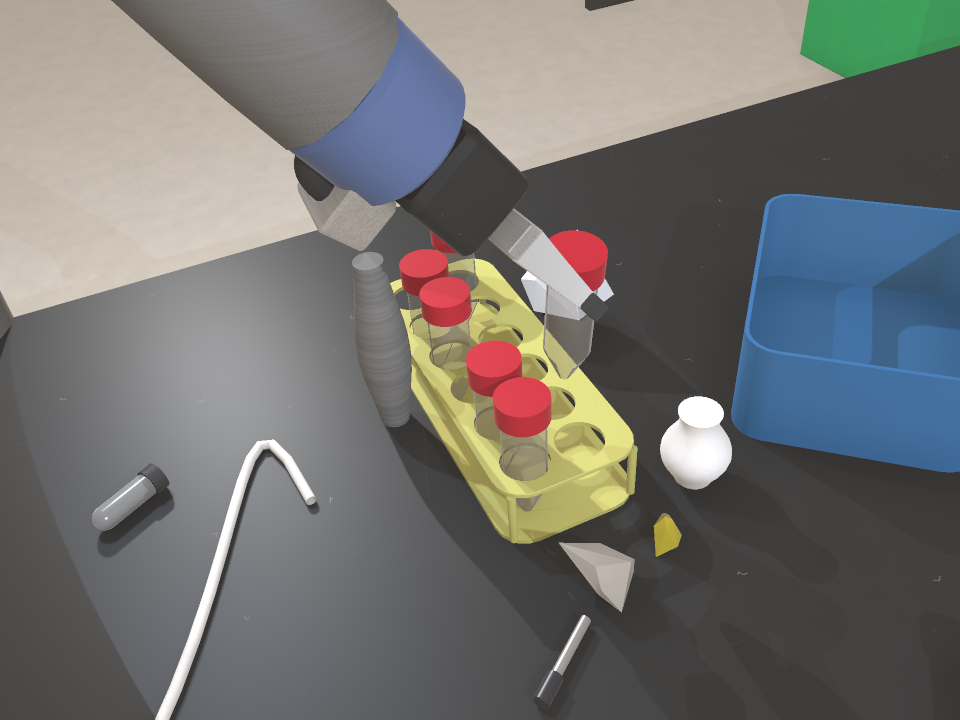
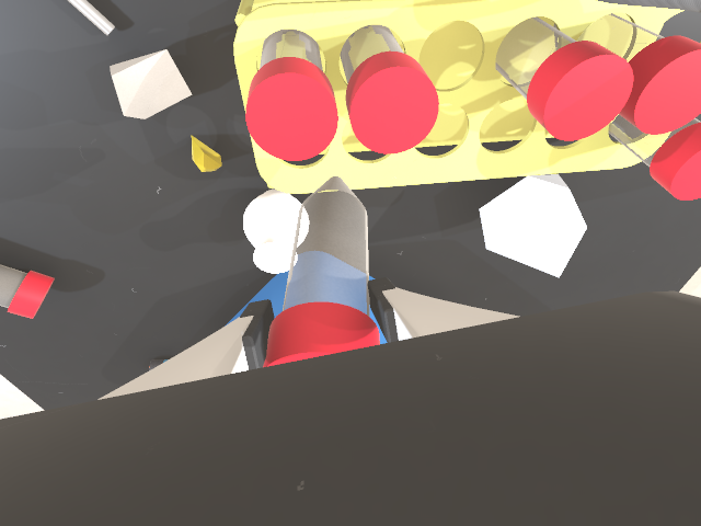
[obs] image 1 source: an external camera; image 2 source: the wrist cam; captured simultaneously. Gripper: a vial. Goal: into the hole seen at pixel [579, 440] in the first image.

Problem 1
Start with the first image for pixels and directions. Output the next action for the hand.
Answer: Tilt the vial's tail end 4° left and 6° away from the camera, pivoting on its leading end. Move the vial 8 mm right and 11 mm toward the camera. Then guide it straight in.
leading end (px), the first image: [564, 375]
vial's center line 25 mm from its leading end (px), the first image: [567, 343]
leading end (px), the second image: [335, 182]
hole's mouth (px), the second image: [300, 142]
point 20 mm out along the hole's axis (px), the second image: [301, 164]
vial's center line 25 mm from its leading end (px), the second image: [332, 222]
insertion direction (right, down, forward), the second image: [-0.12, -0.70, 0.71]
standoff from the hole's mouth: 39 mm
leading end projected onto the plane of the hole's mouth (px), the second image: [328, 136]
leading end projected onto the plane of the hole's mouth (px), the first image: [564, 426]
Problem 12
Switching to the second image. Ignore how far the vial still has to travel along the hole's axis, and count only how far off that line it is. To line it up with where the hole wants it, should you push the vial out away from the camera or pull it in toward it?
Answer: Push out
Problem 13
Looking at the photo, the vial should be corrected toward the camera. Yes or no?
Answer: No
